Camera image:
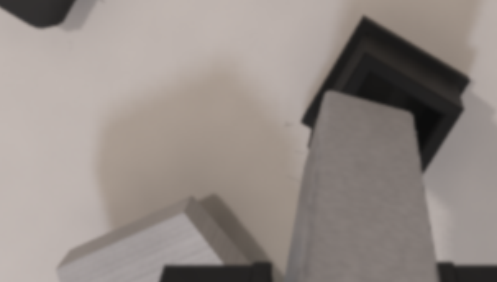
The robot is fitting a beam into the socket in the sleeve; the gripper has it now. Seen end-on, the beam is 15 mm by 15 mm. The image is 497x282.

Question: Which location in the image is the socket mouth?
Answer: x=385, y=129
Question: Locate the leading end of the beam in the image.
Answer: x=357, y=144
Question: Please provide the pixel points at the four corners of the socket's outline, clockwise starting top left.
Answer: x=370, y=74, x=442, y=115, x=399, y=183, x=329, y=142
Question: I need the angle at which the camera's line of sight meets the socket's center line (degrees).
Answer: 15
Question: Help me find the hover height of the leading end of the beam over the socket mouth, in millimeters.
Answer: 25
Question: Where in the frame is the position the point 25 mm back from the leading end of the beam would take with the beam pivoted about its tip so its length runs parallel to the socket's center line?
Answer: x=354, y=193
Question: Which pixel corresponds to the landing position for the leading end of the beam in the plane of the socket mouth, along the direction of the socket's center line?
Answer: x=360, y=107
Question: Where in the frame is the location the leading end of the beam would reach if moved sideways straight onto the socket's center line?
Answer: x=386, y=168
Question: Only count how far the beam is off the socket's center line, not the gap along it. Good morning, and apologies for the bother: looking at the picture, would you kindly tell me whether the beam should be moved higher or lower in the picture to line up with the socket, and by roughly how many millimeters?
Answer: Lower, by 4 mm
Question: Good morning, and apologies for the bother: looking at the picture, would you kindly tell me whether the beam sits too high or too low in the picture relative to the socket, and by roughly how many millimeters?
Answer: Too high, by 4 mm
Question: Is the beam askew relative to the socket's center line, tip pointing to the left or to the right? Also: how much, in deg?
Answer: 1° left
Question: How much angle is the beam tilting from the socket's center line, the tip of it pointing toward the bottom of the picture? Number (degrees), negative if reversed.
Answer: -1
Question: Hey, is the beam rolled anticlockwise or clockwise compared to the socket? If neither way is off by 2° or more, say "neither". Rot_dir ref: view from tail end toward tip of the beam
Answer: anticlockwise
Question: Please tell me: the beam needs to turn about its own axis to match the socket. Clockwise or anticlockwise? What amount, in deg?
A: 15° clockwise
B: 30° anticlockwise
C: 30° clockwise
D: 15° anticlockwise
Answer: A
